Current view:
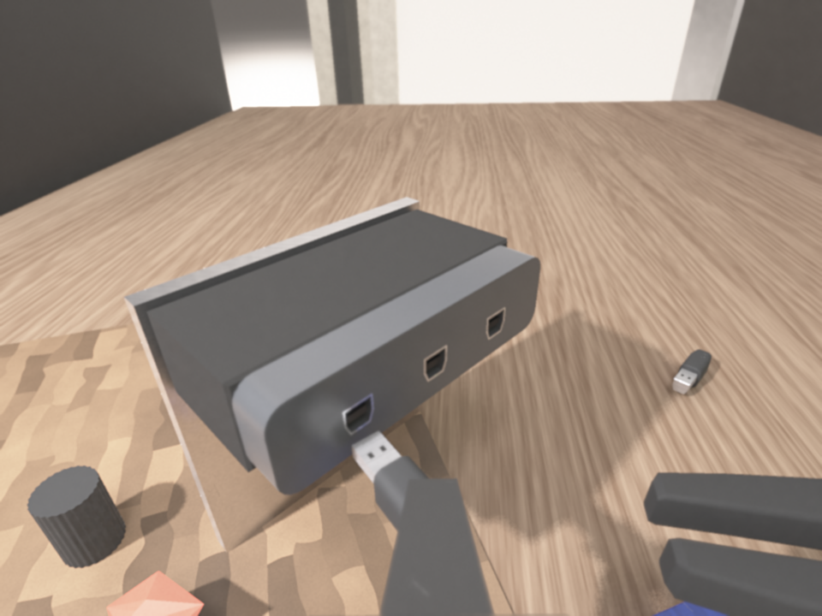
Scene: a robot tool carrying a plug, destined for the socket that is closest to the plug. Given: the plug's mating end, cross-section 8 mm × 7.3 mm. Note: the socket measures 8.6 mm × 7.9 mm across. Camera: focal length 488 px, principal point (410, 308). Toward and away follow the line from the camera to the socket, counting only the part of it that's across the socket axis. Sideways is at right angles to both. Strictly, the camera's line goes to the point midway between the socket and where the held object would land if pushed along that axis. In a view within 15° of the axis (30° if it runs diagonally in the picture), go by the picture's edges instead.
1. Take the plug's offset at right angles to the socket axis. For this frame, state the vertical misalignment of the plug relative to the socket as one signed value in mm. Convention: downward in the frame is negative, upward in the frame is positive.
-5.1 mm
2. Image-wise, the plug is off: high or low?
Low
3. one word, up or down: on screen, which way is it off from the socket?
down
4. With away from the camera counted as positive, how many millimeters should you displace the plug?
-5.5 mm
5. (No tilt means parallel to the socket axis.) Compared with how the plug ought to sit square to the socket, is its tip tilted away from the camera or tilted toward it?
Away from the camera
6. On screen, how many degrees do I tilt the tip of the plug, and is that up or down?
9°, down
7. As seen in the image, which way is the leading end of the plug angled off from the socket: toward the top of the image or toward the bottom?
top
